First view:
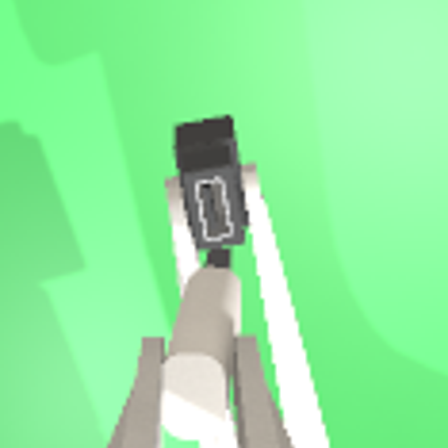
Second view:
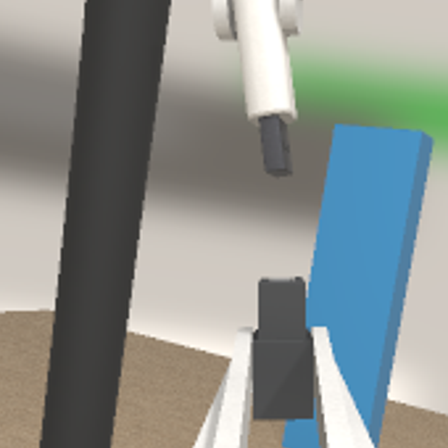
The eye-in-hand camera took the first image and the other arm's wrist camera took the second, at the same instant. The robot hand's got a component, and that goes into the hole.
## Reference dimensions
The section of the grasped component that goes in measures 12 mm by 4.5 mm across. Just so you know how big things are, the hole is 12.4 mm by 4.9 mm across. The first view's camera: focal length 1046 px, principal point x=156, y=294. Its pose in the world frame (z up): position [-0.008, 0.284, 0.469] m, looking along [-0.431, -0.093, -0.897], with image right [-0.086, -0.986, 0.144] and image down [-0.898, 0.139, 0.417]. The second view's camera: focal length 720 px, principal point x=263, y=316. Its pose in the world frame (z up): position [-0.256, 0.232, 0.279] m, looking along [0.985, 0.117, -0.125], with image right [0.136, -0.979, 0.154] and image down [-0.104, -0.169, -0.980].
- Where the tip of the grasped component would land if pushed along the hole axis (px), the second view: x=280, y=280
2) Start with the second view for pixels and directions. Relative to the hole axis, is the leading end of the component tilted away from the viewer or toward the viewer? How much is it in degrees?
Toward, 2°
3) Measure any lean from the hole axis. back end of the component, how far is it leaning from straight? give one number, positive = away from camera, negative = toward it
+2°
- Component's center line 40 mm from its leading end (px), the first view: x=196, y=380
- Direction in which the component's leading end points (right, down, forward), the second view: [0.13, 0.99, 0.06]
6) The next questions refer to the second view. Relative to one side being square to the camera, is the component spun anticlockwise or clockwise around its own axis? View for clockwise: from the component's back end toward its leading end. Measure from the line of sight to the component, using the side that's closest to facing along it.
Clockwise
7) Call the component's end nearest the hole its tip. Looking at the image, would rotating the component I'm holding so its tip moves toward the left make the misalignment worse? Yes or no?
No
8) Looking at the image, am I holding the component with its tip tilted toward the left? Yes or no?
No
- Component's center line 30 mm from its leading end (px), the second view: x=262, y=39
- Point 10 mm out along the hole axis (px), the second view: x=281, y=236
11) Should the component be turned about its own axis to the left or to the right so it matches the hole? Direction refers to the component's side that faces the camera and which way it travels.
Right
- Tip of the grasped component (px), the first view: x=220, y=277
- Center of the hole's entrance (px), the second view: x=281, y=279
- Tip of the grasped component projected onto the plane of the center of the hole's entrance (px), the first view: x=216, y=230
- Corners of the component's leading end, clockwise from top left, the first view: x=208, y=248, x=232, y=249, x=231, y=306, x=208, y=305
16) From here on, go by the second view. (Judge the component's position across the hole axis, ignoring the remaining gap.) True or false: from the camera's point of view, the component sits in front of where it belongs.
True
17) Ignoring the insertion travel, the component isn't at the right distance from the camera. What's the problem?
It's too close to the camera.
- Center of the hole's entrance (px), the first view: x=213, y=209
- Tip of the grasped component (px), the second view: x=279, y=173
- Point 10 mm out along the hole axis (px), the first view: x=215, y=227
